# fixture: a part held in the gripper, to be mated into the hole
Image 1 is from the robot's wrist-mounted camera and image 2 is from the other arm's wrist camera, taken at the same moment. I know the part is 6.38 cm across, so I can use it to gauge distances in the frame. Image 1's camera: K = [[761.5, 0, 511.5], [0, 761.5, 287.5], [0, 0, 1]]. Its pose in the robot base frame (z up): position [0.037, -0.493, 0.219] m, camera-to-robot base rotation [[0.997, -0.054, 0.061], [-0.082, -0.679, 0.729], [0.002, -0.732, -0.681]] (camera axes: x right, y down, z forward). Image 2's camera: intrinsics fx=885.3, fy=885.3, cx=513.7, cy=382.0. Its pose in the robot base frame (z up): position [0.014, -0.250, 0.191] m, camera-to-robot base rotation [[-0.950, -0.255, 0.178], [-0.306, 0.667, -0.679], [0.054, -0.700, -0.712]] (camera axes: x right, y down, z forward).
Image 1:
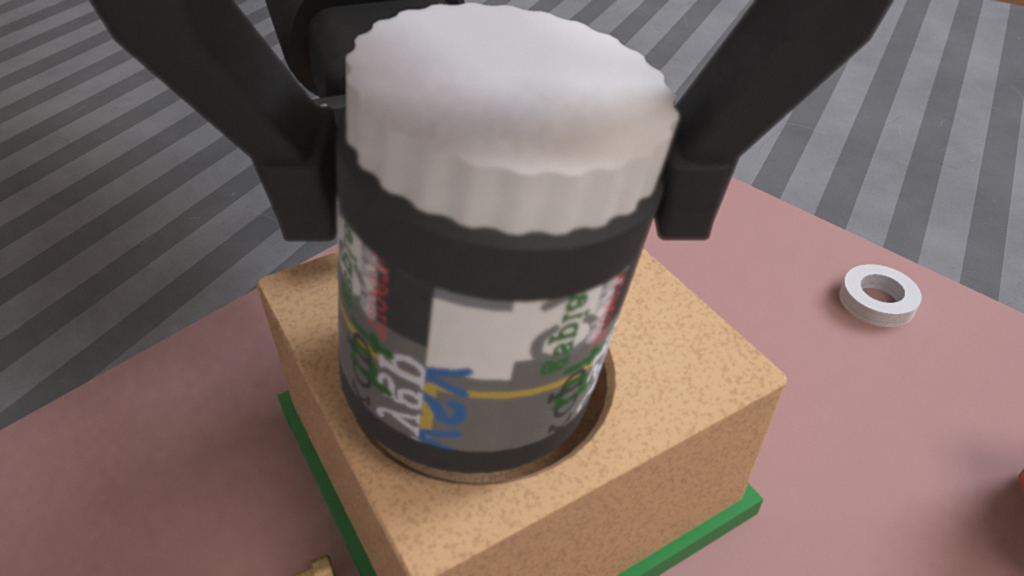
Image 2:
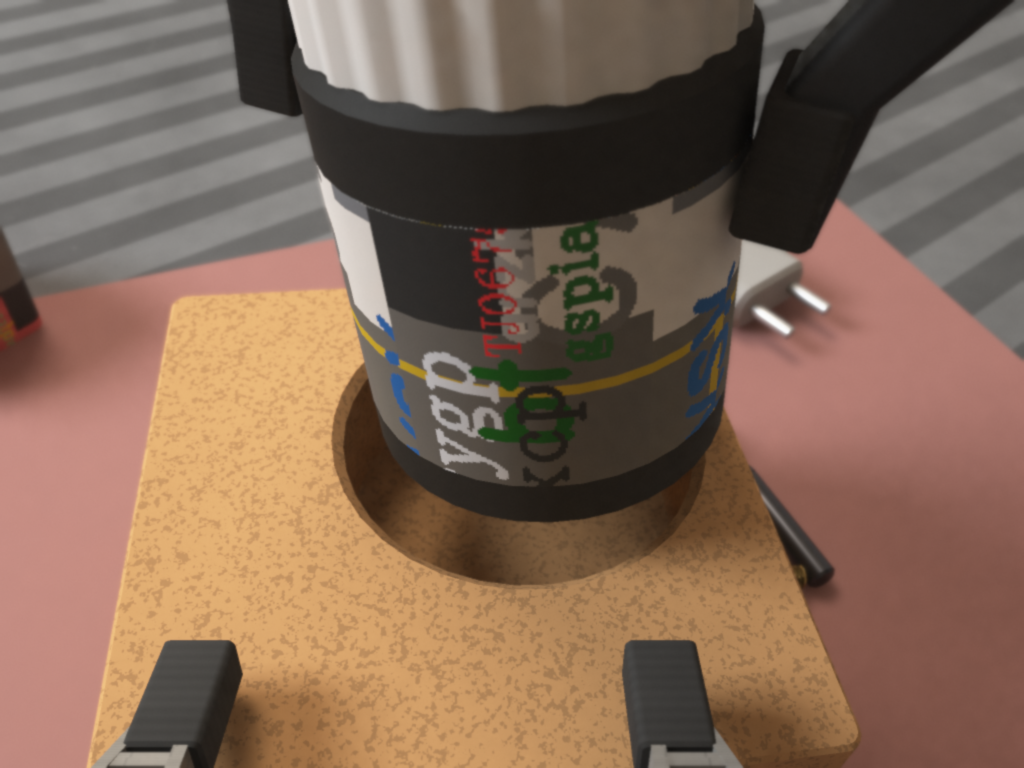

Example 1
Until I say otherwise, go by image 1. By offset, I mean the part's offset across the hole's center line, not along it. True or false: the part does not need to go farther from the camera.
False
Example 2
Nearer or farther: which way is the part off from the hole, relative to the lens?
Nearer
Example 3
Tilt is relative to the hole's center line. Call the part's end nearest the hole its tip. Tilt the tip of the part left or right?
Right
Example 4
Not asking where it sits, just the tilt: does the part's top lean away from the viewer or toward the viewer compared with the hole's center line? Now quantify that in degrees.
toward, 1 degree
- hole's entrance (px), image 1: (482, 369)
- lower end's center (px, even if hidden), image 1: (466, 369)
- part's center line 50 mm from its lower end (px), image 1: (492, 217)
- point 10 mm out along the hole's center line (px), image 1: (481, 344)
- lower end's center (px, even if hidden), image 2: (549, 396)
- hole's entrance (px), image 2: (520, 426)
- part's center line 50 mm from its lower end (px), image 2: (533, 153)
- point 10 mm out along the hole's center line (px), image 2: (523, 390)
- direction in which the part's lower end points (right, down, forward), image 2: [0.08, 0.74, 0.66]
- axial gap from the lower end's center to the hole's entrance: 5.5 mm
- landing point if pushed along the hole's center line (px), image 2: (547, 416)
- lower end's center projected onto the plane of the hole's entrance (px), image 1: (467, 383)
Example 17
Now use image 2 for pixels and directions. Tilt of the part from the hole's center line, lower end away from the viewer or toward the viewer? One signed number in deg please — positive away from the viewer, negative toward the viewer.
-3
